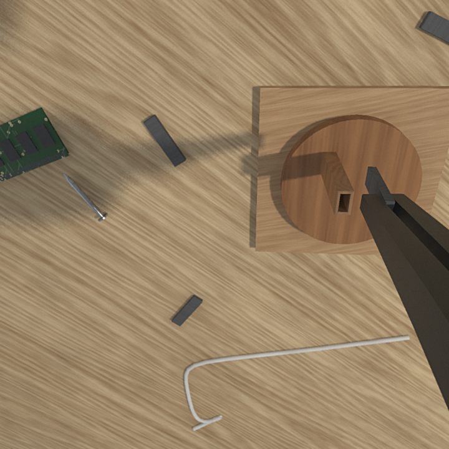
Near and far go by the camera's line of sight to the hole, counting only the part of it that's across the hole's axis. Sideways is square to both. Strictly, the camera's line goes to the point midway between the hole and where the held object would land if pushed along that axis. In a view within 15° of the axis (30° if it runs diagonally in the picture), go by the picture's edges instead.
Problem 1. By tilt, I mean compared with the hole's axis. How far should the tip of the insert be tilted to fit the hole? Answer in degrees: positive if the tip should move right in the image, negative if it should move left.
-2°
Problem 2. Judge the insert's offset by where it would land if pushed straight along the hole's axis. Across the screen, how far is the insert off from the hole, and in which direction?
16 mm to the right
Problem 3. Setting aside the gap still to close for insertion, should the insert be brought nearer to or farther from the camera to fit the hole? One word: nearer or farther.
farther
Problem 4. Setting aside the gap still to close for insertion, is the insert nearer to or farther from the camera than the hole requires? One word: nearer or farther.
nearer
